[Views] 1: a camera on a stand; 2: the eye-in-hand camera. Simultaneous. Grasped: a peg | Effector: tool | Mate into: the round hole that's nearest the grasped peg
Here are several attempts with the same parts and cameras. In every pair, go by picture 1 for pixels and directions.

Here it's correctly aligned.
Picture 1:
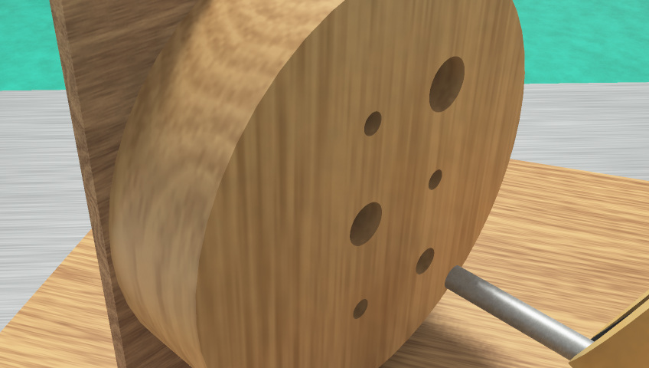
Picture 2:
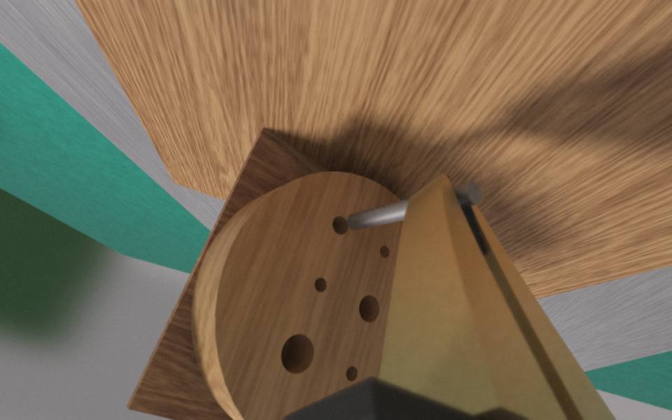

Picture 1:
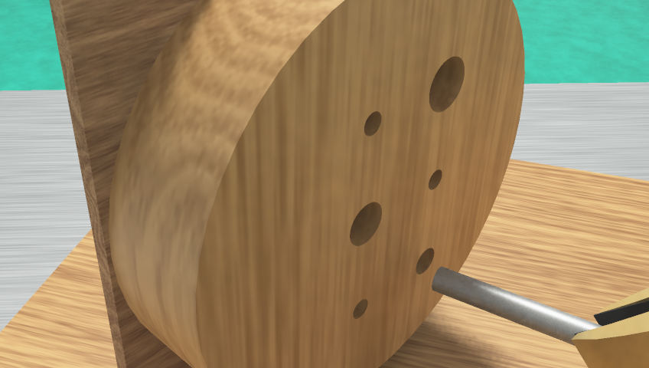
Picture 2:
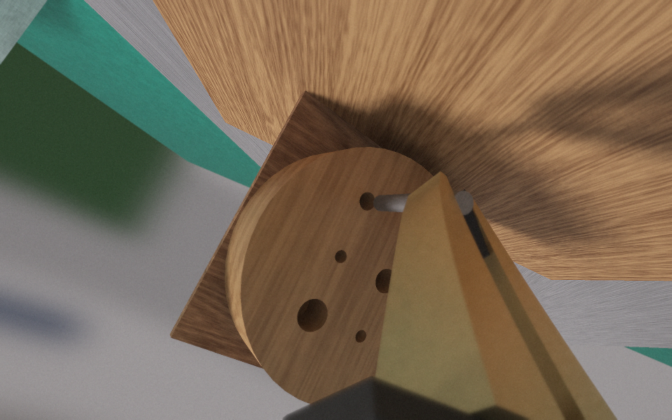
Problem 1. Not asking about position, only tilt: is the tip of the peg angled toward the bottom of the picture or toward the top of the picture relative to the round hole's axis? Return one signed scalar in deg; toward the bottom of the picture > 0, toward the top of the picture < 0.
9

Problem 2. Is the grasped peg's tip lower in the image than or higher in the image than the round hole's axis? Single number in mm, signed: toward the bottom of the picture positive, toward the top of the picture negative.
3.1

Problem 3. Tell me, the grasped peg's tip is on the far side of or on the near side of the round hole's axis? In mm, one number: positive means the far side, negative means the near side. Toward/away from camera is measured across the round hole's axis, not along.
-1.7
